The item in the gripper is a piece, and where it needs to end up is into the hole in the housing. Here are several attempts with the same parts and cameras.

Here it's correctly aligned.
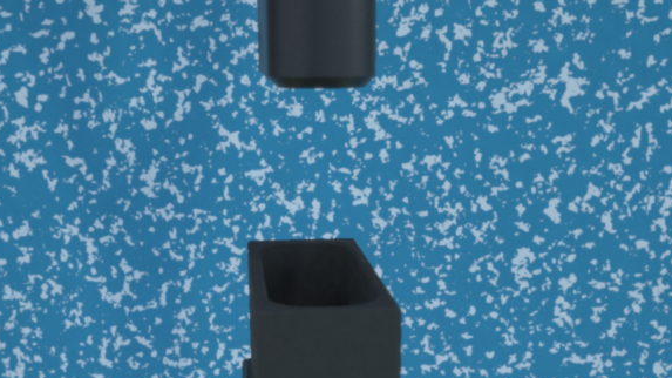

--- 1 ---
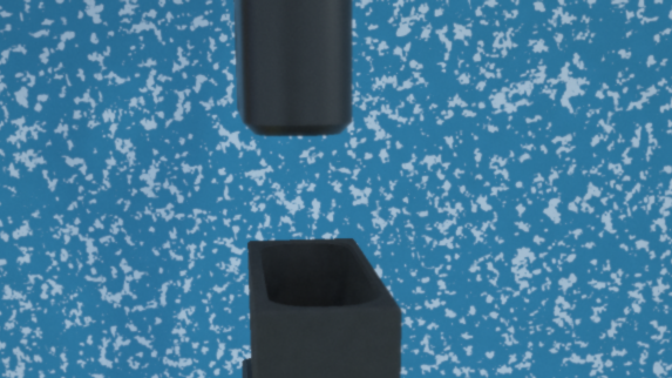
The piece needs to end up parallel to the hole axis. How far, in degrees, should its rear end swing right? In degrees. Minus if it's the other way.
0
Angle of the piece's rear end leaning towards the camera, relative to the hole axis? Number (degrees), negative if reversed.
0
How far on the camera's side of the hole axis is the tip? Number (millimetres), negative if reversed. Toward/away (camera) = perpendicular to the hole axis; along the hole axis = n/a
+2
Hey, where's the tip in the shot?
(288, 123)
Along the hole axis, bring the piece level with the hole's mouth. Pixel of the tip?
(291, 271)
